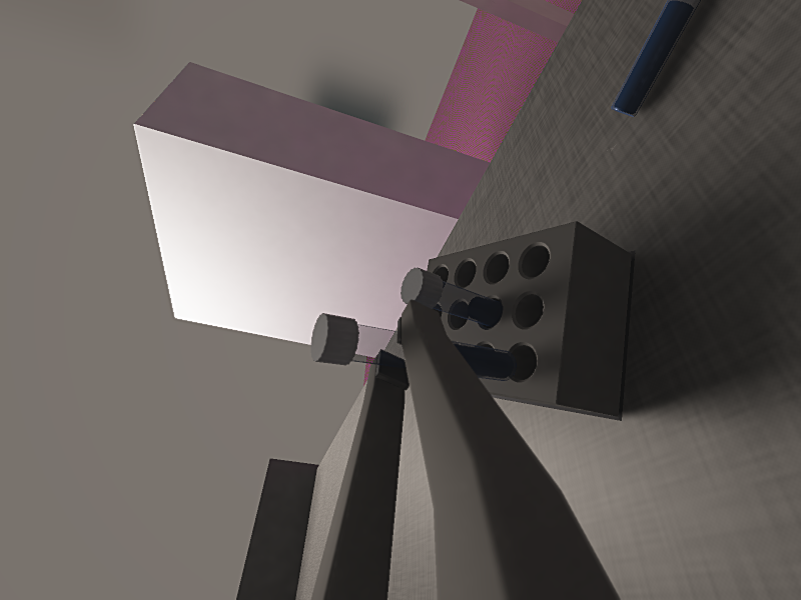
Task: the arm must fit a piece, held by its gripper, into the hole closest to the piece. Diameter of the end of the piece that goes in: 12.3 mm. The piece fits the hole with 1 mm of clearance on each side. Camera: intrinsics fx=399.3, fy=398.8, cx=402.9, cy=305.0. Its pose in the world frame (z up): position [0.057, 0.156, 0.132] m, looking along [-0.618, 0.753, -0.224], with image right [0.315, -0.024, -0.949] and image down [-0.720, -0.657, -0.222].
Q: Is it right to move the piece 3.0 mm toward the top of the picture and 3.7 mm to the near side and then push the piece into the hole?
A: No. Tilt the piece's back end 4 degrees toward the top of the picture and 3 degrees to the near side, pivoting on its tip. Then make that move, and slide it straight in.
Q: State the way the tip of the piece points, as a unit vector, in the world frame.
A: [-0.16, 0.22, -0.96]
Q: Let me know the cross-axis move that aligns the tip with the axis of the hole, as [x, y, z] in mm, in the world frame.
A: [4.6, -0.5, -1.3]
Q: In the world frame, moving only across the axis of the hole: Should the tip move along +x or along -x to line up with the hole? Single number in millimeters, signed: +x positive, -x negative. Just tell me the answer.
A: +4.6
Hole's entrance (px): [520, 361]
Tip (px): [506, 366]
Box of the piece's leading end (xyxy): [496, 352, 516, 379]
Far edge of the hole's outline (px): [507, 358]
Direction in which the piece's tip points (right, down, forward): [0.86, 0.19, 0.48]
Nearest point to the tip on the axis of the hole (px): [515, 360]
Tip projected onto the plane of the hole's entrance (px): [511, 367]
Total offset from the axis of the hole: 4.8 mm
